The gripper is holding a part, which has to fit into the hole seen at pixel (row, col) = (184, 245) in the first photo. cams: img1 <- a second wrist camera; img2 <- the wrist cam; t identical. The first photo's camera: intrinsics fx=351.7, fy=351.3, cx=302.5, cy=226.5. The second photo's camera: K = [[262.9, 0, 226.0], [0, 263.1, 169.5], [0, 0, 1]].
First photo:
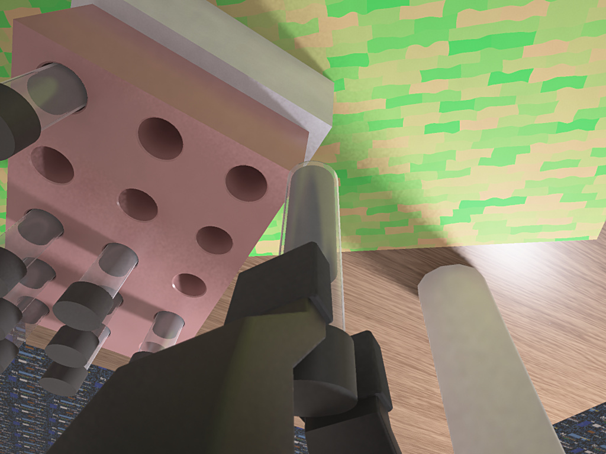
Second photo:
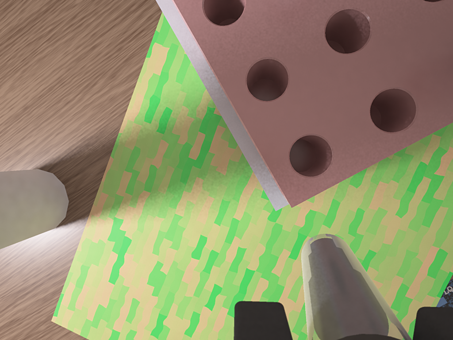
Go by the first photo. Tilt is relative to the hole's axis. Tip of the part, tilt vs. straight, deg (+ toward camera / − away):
6.8°
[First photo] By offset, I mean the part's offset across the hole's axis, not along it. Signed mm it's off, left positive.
-26.8 mm
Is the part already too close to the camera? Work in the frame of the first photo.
Yes
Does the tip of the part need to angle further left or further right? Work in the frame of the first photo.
Further right
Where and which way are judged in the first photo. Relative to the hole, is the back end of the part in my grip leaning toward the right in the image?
Yes
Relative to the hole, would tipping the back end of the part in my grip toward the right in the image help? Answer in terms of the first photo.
No
